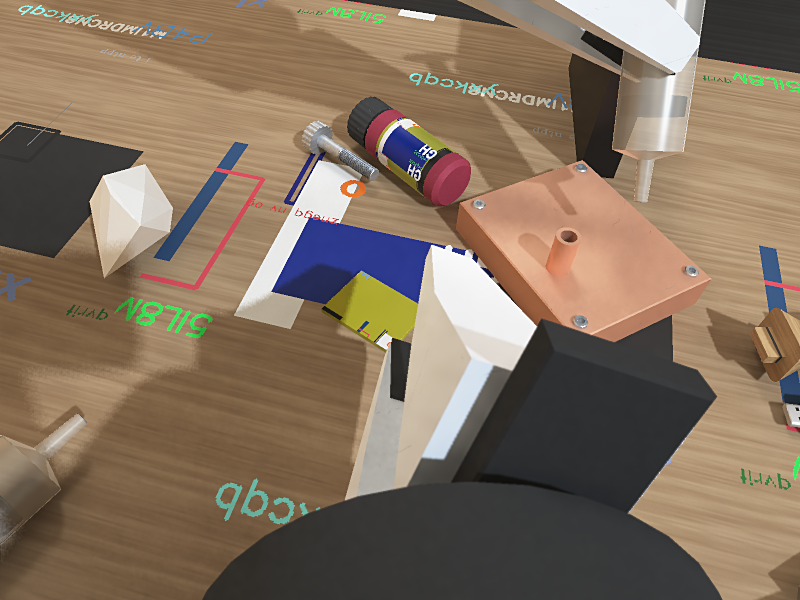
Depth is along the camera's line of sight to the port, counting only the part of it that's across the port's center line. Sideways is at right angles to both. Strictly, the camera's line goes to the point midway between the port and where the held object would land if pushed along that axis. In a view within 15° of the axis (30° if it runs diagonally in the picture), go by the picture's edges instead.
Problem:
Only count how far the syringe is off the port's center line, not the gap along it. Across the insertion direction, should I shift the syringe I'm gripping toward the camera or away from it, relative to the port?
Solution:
I should shift it toward the camera.

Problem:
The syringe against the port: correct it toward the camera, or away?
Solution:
toward the camera

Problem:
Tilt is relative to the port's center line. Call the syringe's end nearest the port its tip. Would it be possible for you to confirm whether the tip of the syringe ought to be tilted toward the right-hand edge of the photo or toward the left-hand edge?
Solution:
It ought to be tilted toward the left-hand edge.

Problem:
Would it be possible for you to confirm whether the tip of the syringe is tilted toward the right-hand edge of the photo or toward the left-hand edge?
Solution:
It is tilted toward the right-hand edge.

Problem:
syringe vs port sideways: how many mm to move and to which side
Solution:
17.9 mm, left

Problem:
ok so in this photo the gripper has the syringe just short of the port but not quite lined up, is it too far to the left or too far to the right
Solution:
too far to the right

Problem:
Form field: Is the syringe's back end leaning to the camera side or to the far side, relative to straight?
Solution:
The back end leans 34° to the far side.
